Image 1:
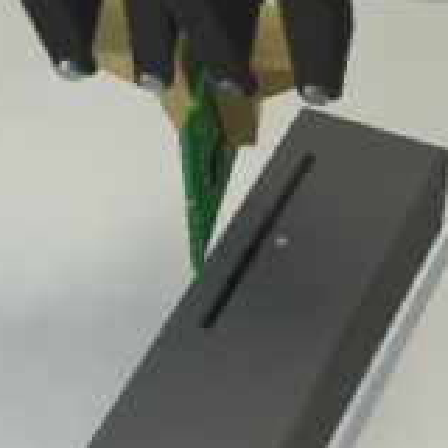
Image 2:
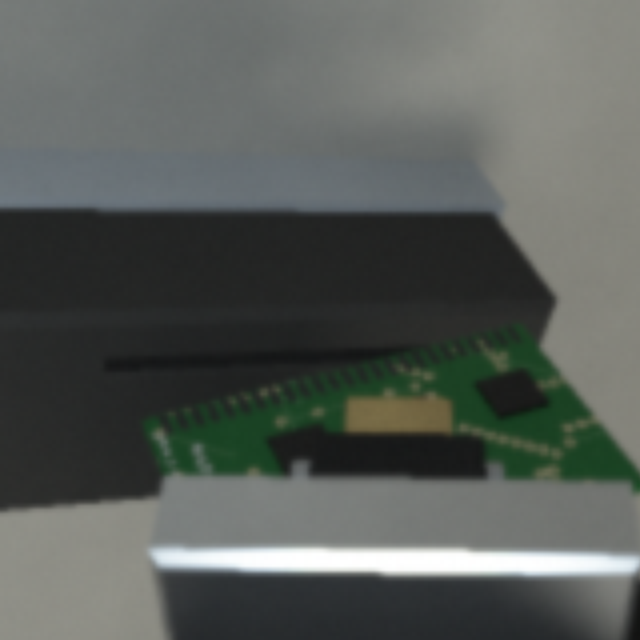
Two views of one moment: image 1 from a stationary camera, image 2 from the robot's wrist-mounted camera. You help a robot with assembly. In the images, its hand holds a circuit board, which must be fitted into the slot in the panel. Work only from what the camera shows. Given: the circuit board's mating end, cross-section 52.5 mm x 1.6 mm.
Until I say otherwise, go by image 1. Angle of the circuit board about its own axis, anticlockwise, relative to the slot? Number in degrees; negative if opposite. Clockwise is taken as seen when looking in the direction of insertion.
13
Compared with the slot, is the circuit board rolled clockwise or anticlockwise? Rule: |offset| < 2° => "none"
anticlockwise
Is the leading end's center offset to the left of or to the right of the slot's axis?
left
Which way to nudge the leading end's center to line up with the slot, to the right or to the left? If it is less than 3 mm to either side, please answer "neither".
right
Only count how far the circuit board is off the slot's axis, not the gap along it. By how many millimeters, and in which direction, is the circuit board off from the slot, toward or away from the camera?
3.7 mm away from the camera
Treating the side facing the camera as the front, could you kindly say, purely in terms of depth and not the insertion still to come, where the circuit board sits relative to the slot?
Behind it
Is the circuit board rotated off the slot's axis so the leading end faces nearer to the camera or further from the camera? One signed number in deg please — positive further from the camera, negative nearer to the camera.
-3
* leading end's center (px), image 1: [225, 179]
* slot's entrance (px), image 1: [261, 236]
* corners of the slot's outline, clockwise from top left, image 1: [307, 151], [317, 154], [211, 328], [200, 325]
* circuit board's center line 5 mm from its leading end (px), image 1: [224, 160]
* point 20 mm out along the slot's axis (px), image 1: [260, 166]
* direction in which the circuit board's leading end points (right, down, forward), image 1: [0.04, 0.63, 0.77]
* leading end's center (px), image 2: [339, 373]
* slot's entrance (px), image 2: [297, 359]
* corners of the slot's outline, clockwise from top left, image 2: [108, 360], [466, 346], [462, 358], [107, 375]
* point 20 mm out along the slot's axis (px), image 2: [343, 455]
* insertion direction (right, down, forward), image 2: [-0.35, -0.66, 0.66]
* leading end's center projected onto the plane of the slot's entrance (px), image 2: [309, 314]
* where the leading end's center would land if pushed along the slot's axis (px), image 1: [227, 223]
